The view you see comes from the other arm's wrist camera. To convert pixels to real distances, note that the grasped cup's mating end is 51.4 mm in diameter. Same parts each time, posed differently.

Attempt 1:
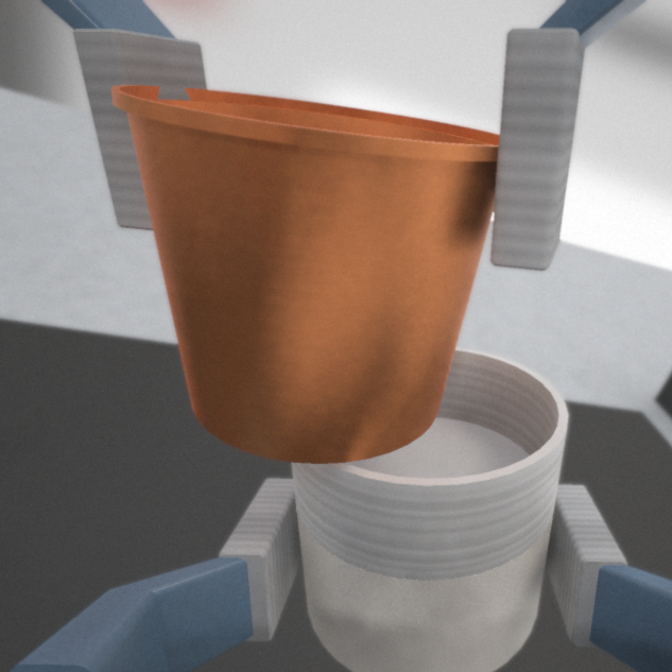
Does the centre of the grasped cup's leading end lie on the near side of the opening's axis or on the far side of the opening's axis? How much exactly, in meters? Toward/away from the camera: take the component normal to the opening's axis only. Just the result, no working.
0.0001 m to the near side

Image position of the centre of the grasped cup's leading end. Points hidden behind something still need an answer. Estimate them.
[321, 390]

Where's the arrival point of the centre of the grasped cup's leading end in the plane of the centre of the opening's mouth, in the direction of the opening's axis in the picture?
[322, 402]

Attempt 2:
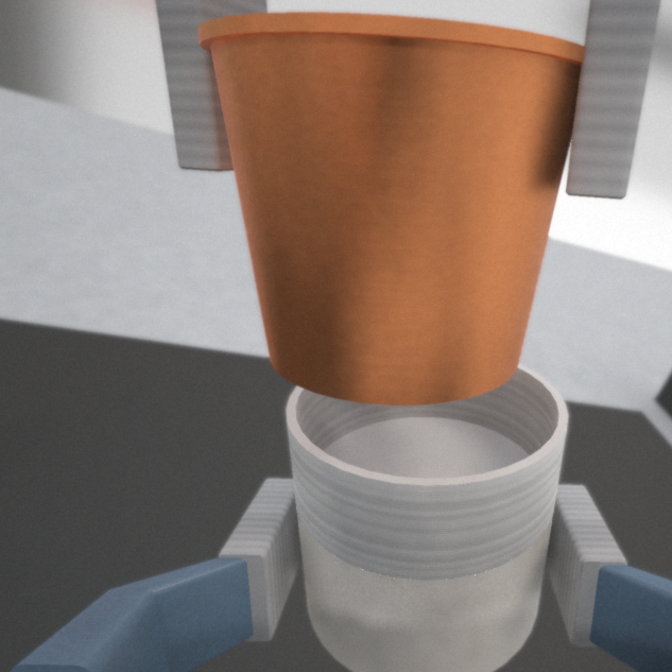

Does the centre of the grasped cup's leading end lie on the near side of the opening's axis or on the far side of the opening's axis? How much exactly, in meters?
0.0010 m to the near side

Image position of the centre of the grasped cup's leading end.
[396, 350]

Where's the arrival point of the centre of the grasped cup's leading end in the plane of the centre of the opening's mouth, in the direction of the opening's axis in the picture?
[396, 401]
